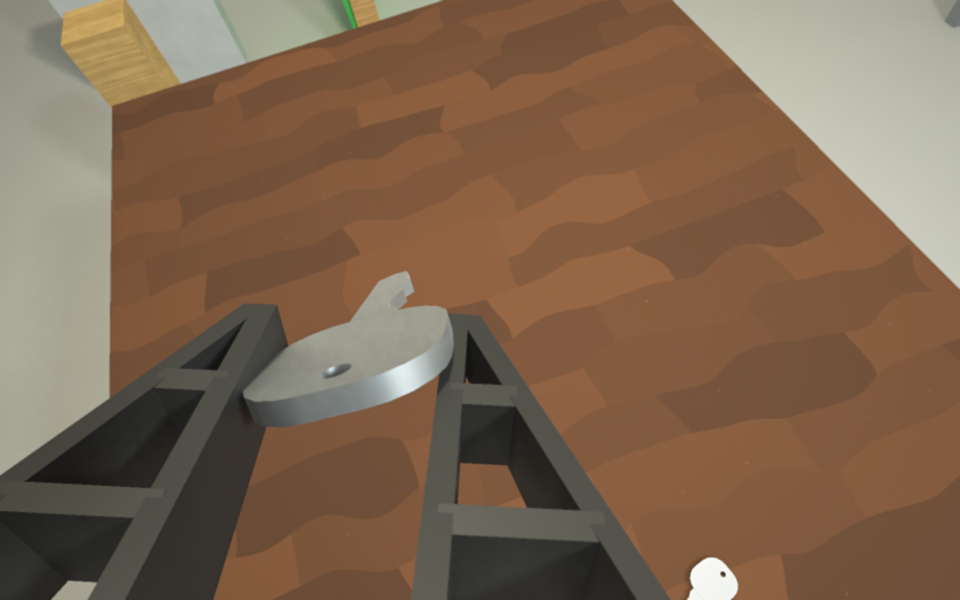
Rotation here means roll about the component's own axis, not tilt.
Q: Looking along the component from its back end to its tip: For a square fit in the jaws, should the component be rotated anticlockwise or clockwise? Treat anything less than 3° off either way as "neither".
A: clockwise
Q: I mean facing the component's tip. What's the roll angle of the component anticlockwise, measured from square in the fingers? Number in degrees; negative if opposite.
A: -18
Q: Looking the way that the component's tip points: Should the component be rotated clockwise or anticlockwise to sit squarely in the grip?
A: clockwise
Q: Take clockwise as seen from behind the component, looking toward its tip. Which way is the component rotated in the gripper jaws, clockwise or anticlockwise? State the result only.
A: anticlockwise
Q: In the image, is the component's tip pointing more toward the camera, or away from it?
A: away
